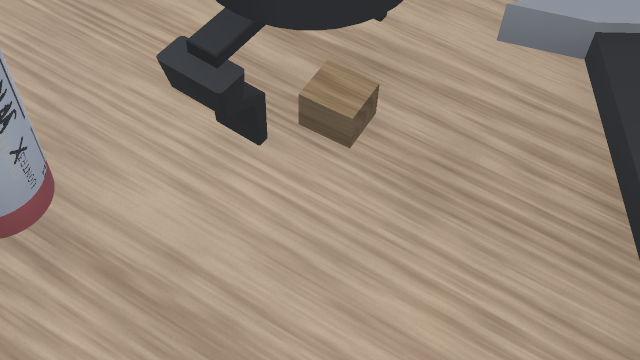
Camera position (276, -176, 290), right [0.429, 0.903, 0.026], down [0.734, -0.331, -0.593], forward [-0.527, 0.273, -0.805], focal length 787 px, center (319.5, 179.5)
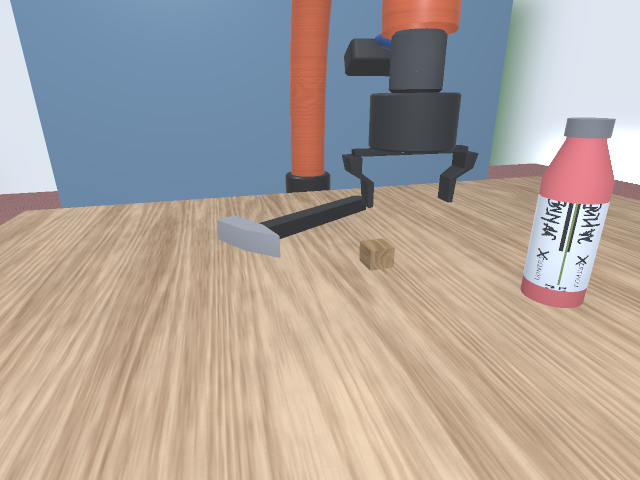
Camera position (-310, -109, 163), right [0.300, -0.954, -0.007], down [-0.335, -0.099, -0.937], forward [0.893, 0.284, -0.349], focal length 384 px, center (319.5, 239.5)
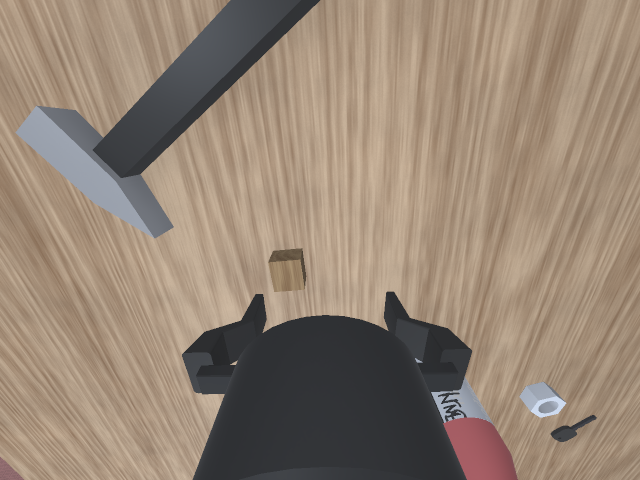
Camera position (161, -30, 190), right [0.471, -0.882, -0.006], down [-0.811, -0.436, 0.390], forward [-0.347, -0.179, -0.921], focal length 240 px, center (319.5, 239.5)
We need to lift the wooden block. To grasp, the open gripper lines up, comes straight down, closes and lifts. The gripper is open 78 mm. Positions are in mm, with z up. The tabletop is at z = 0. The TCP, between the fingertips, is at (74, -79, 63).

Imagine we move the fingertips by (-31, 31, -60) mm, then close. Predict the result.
It's held firmly, and lifts cleanly.

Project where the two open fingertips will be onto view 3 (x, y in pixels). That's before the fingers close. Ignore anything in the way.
(234, 275) and (320, 273)
